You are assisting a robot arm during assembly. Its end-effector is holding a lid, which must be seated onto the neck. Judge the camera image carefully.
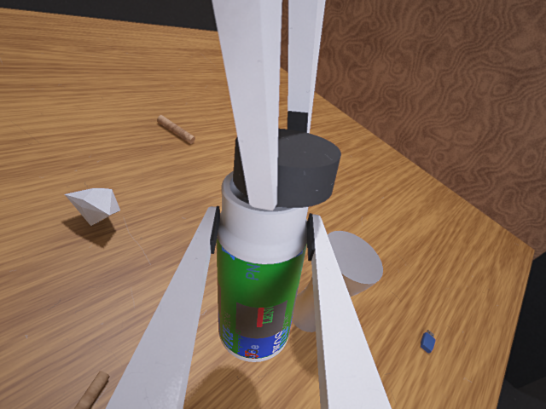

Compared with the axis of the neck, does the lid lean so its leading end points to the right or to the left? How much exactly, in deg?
2° left
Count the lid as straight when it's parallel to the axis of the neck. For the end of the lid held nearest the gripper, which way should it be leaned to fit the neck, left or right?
left
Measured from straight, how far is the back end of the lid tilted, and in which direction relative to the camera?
6°, away from the camera
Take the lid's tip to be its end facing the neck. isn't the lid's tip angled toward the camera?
yes
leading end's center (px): (282,182)
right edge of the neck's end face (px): (309,189)
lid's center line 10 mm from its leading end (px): (285,161)
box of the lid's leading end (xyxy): [232, 161, 332, 208]
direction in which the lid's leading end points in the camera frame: [-0.10, 0.86, 0.50]
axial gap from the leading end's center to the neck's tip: 3 mm
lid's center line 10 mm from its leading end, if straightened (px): (285,162)
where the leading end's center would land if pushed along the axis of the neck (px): (282,187)
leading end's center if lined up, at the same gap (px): (266,179)
